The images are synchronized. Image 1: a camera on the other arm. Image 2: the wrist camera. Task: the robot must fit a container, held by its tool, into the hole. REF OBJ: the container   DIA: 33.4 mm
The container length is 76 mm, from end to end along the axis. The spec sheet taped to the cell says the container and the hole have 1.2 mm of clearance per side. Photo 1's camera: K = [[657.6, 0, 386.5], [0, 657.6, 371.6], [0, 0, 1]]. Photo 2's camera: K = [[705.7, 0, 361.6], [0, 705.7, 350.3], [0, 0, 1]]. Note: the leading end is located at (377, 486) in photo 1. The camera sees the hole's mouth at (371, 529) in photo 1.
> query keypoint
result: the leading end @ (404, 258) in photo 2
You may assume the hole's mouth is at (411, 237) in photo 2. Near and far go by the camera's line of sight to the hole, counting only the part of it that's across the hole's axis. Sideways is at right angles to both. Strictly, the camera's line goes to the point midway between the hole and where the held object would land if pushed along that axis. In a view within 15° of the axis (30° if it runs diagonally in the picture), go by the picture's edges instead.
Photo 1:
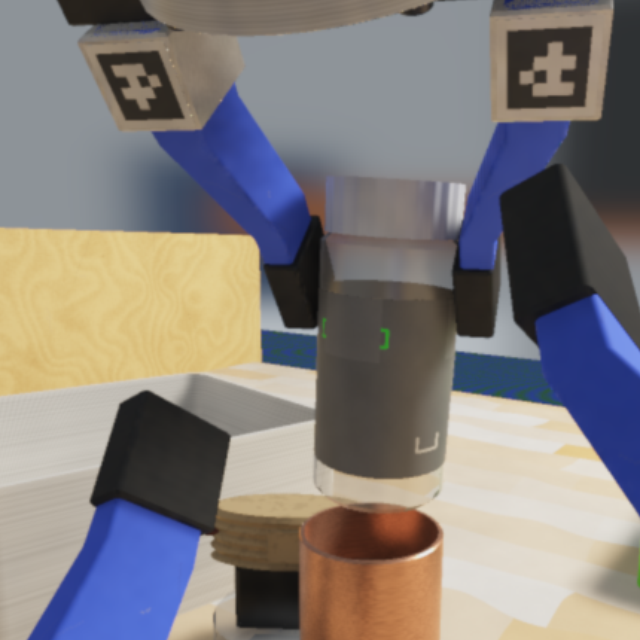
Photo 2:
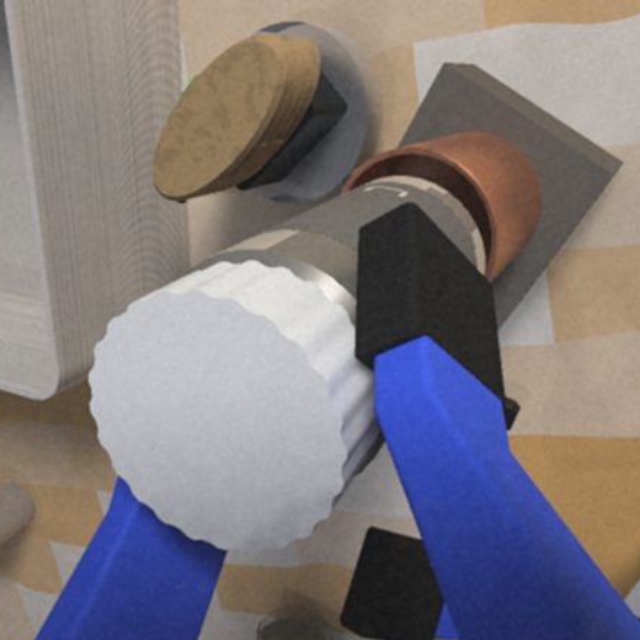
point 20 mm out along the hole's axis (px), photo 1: (372, 457)
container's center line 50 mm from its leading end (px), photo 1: (389, 293)
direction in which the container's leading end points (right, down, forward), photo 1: [-0.06, 0.97, 0.25]
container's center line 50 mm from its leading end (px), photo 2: (305, 345)
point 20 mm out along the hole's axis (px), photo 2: (376, 257)
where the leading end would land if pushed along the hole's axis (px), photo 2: (425, 245)
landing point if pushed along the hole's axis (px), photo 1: (376, 534)
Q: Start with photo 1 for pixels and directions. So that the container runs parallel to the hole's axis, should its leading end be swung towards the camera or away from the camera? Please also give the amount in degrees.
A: towards, 3.9°
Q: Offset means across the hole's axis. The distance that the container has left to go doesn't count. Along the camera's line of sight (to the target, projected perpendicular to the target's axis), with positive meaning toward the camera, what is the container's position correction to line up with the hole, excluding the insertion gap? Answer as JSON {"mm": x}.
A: {"mm": -3}
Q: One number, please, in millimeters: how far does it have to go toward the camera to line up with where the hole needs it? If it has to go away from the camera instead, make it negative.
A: -3 mm
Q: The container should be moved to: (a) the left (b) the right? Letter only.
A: a
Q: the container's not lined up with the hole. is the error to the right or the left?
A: to the right
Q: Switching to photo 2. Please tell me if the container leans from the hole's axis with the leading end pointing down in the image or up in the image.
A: up
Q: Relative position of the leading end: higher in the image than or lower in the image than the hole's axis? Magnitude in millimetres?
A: lower, 3 mm
